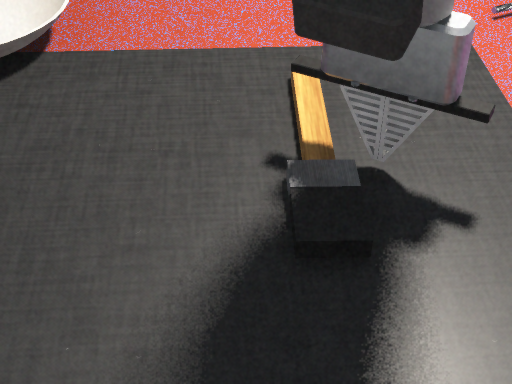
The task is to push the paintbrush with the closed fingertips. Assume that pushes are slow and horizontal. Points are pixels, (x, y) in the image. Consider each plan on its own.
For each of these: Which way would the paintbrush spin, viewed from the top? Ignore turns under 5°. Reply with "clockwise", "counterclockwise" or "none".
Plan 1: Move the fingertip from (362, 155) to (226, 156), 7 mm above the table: counterclockwise
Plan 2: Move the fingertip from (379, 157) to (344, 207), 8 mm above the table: clockwise
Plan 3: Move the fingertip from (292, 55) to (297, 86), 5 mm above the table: none
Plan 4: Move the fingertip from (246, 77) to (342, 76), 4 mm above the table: clockwise
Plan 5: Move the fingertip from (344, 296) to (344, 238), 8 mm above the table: none
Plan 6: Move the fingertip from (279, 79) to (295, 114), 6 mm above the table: none
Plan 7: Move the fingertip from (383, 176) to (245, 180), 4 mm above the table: clockwise
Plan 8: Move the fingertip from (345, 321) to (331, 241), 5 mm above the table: none
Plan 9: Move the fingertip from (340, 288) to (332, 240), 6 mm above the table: none
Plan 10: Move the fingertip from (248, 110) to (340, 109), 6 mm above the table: clockwise
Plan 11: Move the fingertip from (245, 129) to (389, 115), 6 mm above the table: clockwise
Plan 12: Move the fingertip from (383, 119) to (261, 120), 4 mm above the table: counterclockwise
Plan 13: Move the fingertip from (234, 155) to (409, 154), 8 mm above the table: clockwise
